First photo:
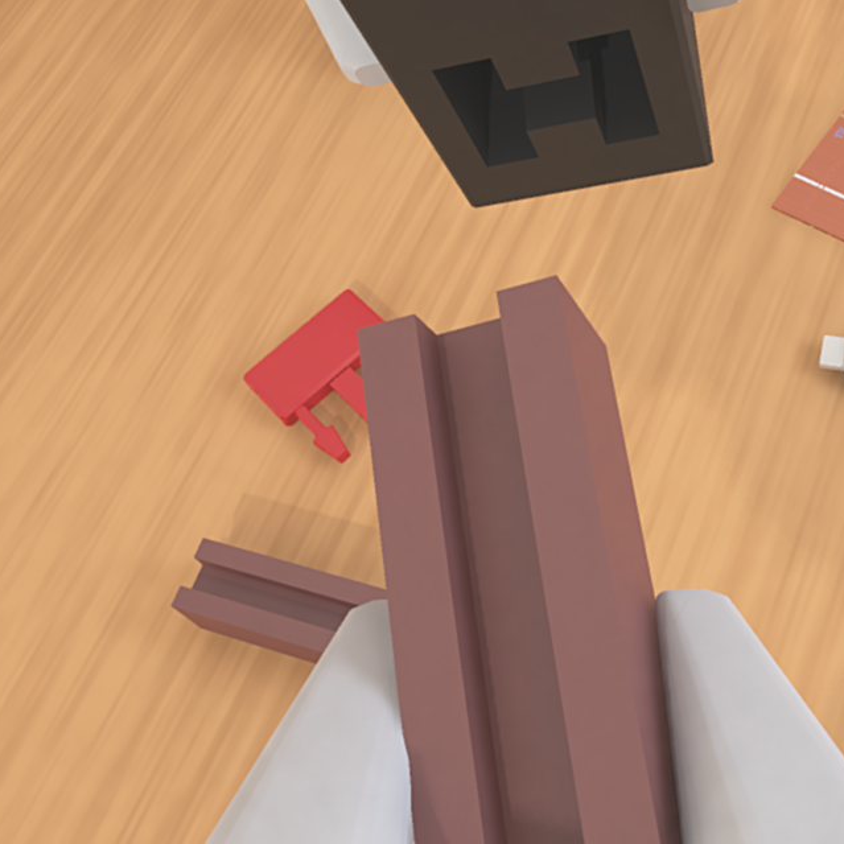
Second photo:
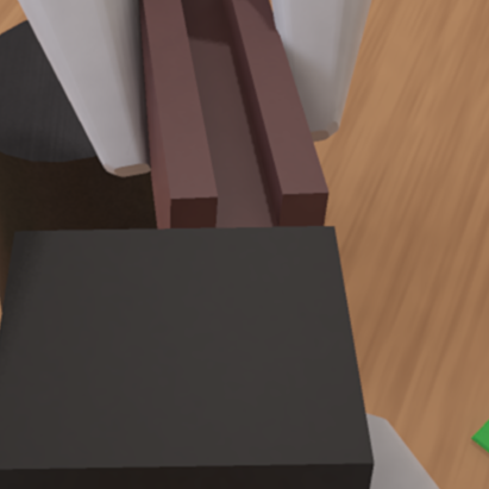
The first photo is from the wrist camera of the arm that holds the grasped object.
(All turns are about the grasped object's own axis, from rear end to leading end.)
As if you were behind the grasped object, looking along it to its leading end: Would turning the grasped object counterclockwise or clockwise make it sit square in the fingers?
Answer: Clockwise
